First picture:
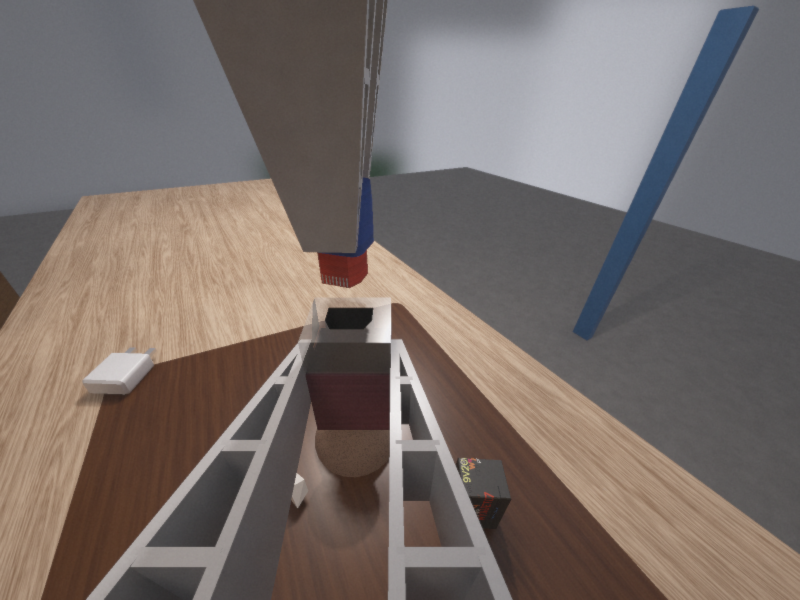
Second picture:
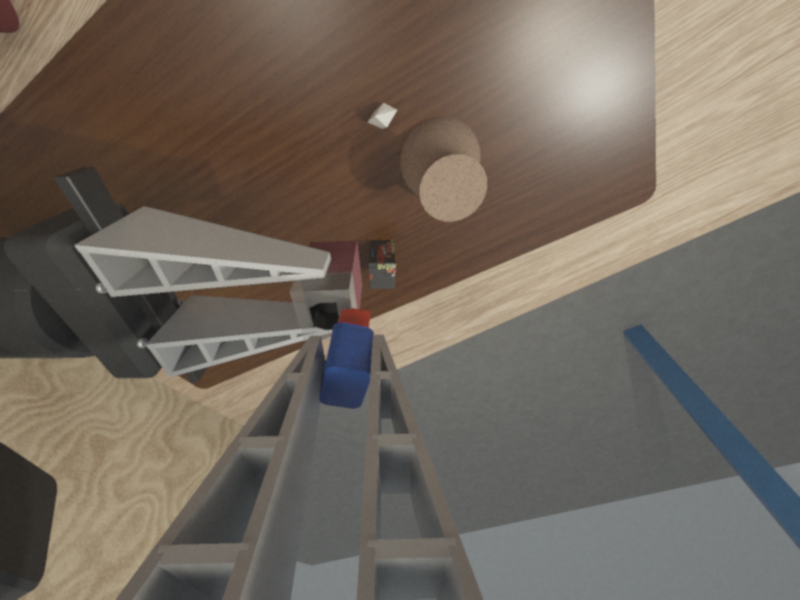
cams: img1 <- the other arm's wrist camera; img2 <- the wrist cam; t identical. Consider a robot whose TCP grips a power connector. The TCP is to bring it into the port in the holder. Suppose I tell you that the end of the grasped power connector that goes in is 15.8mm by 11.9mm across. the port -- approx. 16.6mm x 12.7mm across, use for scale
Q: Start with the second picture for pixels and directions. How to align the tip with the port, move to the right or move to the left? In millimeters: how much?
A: Left, 12.3 mm
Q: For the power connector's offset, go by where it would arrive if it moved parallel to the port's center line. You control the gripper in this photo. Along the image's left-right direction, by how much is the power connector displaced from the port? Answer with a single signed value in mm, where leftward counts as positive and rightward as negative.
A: -12.3 mm
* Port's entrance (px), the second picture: (325, 316)
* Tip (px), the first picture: (342, 278)
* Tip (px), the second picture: (352, 321)
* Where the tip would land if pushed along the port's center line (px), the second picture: (354, 310)
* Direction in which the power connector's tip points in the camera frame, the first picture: [0.00, 0.83, 0.56]
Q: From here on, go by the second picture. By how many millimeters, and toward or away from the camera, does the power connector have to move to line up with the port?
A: 6.9 mm away from the camera.
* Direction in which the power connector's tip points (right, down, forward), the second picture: [-0.02, -0.60, 0.80]
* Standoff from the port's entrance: 8.1 mm
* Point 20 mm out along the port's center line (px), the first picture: (344, 267)
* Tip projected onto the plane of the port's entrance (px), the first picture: (344, 296)
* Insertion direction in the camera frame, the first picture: [0.00, 0.83, 0.56]
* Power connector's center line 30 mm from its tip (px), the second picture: (345, 377)
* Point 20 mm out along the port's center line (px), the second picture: (317, 348)
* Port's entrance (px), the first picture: (348, 317)
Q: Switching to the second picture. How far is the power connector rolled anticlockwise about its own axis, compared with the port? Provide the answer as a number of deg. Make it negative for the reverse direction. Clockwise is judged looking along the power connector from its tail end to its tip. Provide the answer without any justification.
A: -17
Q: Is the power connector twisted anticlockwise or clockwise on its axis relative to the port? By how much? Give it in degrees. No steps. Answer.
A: Clockwise, 17°
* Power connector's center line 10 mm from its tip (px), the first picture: (340, 254)
